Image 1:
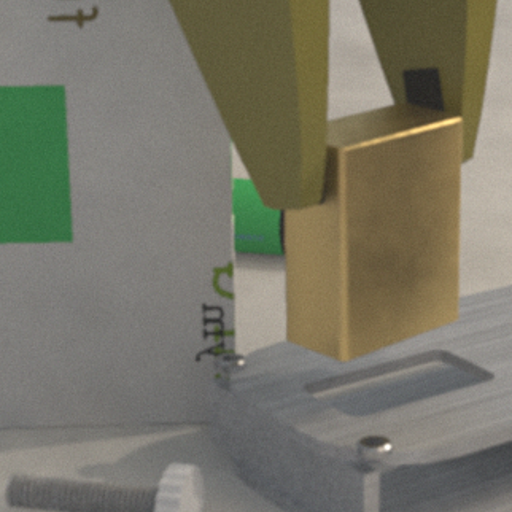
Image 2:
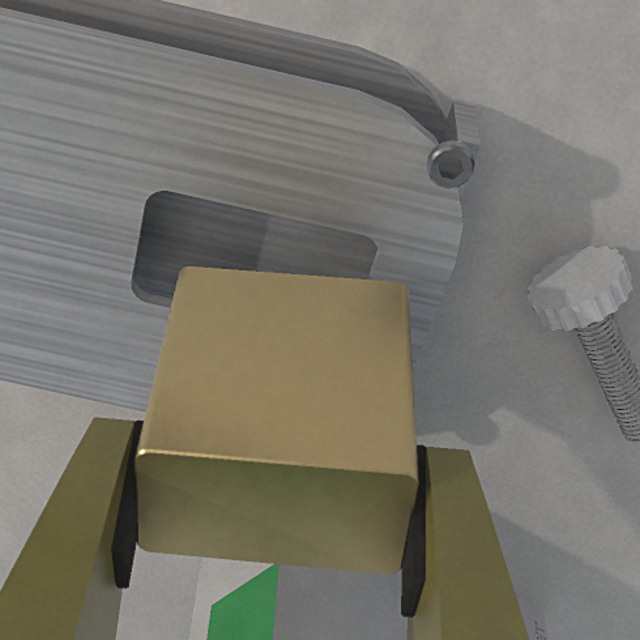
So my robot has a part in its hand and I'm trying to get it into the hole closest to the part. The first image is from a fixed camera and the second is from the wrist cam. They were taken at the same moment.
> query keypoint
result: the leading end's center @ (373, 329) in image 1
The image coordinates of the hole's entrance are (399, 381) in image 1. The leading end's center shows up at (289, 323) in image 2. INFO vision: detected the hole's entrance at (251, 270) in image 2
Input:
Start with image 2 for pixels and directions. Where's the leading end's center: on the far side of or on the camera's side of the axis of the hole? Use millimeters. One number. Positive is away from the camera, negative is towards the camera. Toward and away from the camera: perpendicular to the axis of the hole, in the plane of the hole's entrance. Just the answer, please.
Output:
0.4
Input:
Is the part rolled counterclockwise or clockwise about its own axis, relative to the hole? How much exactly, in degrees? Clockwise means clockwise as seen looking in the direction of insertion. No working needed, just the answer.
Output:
9.6° counterclockwise
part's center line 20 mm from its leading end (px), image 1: (374, 222)
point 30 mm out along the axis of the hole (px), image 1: (400, 225)
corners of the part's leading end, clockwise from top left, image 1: (282, 340), (401, 298), (462, 319), (343, 363)
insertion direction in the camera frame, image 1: [-0.01, 0.95, 0.32]
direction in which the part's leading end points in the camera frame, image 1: [-0.01, 0.95, 0.32]
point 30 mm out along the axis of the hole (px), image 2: (232, 398)
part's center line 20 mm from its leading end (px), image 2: (280, 415)
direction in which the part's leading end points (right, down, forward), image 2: [0.12, -0.65, 0.75]
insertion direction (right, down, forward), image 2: [0.12, -0.65, 0.75]
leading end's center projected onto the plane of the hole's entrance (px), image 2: (293, 277)
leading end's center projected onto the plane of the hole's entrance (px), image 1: (373, 389)
